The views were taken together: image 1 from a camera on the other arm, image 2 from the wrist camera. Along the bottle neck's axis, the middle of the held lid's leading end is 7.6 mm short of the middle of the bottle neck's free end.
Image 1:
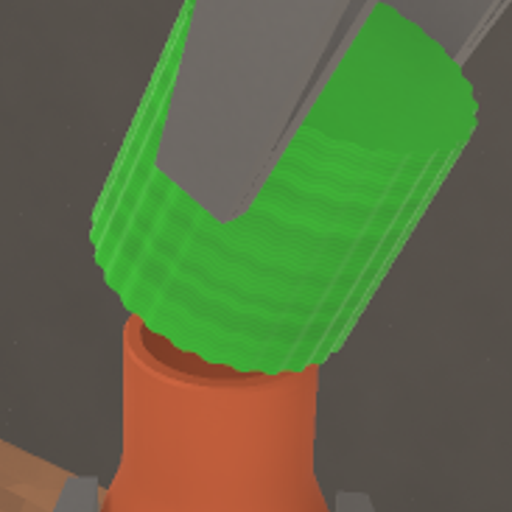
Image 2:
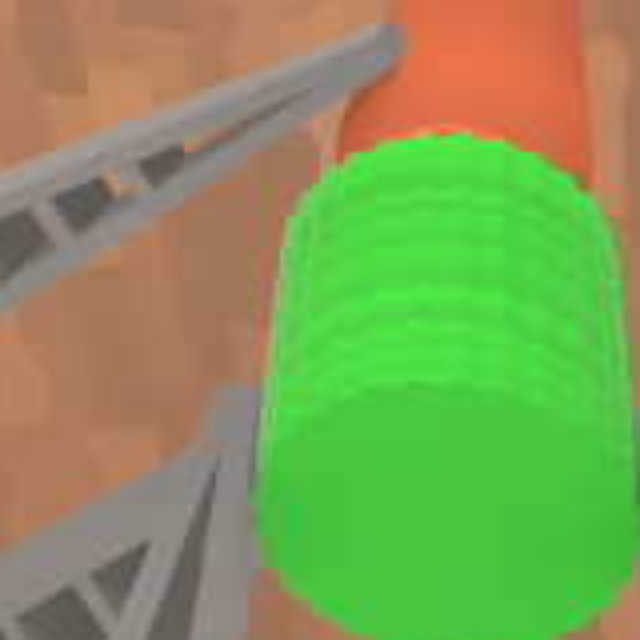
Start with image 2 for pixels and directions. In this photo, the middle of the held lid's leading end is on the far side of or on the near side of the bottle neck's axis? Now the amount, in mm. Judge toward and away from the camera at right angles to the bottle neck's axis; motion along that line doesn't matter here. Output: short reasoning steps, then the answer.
Image 2: leading end at (447, 266), bottle neck at (451, 238)
Image 1: leading end at (222, 264), bottle neck at (220, 333)
Let g be the gap along the axis, d the offset away from image 2's camera, and s the offset to the right in image 2
s ≈ 0.0 mm
In image 2 it looks 2.2 mm out along the axis: 0.3 g + 0.95 d = 2.2
In image 1 it looks 6.5 mm out along the axis: 0.85 g - 0.36 d + 0.39 s = 6.5
Solving: g = 7.6 mm, d = -0.1 mm
Answer: 0.1 mm to the near side

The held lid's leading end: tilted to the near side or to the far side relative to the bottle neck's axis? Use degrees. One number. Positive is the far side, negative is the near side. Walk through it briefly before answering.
If it were straight, the held lid would be seen about 18° from end-on
It's seen about 41° from end-on
Its back end leans 41 - 18 = 23° to the far side, so its leading end points to the near side
Answer: -23

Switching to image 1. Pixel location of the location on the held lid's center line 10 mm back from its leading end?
(262, 188)

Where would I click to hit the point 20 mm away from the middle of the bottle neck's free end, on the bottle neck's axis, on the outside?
(226, 147)

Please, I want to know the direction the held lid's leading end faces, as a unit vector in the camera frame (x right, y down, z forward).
[-0.32, 0.78, 0.53]

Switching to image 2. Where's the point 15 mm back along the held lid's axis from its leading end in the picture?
(445, 405)

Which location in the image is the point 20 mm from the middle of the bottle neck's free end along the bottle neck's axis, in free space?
(438, 321)

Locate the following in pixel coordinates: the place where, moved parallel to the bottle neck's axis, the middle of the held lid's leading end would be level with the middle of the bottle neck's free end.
(451, 238)

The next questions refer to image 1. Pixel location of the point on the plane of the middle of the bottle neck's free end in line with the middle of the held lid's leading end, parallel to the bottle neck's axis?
(220, 333)

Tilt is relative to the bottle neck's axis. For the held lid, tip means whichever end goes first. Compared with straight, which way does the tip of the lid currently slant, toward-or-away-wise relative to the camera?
Away from the camera

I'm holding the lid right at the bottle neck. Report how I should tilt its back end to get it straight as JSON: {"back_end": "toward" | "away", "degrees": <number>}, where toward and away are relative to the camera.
{"back_end": "away", "degrees": 12}
